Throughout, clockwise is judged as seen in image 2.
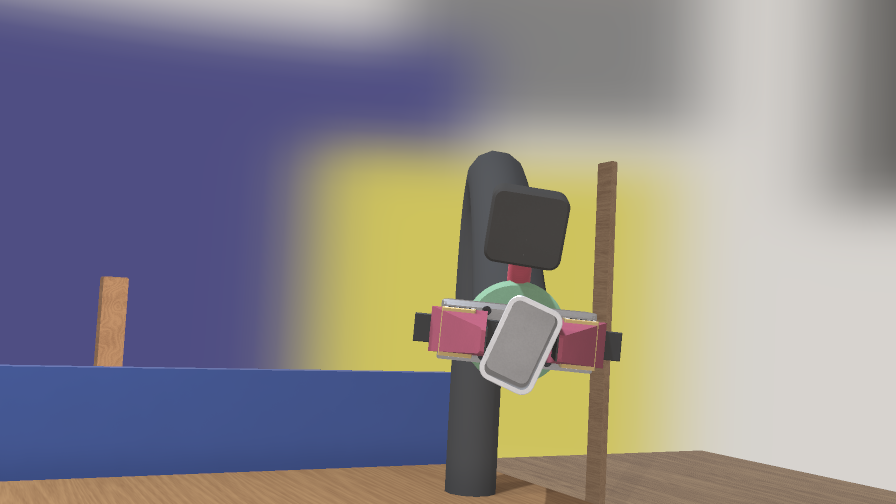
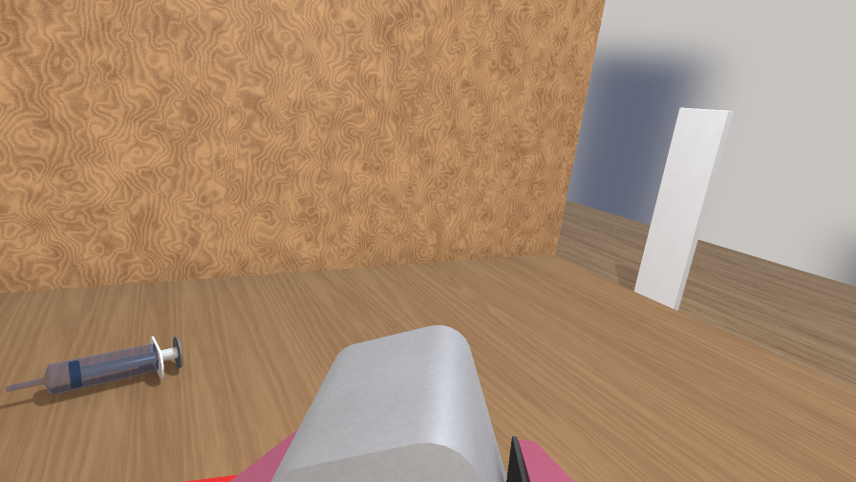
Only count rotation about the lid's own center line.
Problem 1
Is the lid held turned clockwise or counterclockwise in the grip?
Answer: counterclockwise
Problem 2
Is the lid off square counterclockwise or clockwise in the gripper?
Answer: counterclockwise
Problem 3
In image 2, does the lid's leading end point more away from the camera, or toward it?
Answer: away
